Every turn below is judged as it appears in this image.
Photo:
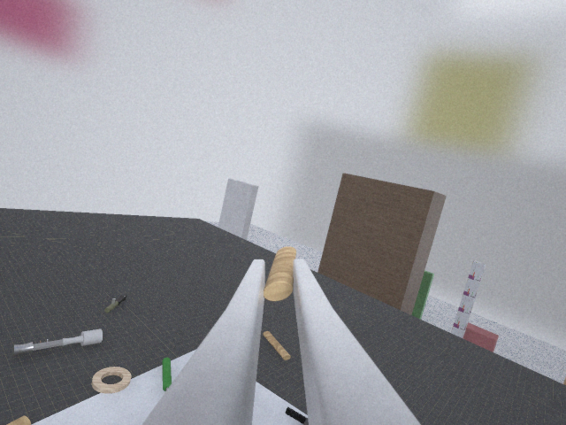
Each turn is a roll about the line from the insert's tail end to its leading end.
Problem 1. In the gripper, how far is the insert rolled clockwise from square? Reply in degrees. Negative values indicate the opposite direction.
-17

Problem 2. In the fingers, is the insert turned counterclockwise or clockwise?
counterclockwise
